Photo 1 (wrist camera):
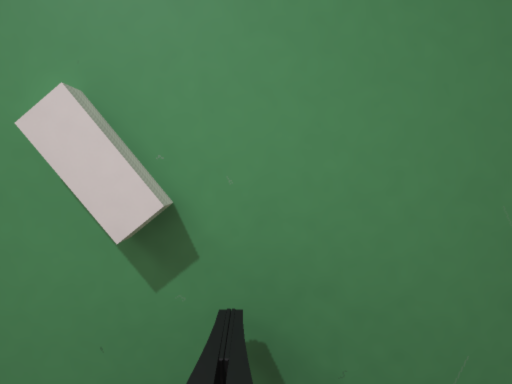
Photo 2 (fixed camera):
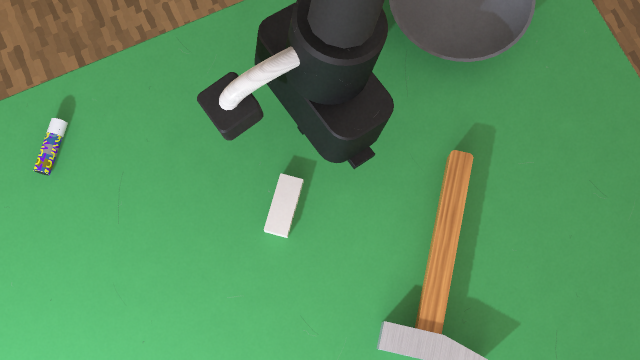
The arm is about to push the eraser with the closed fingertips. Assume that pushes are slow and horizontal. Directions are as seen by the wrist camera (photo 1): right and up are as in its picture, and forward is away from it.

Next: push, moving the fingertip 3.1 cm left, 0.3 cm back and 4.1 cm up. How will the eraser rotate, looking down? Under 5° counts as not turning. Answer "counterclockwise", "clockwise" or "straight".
straight
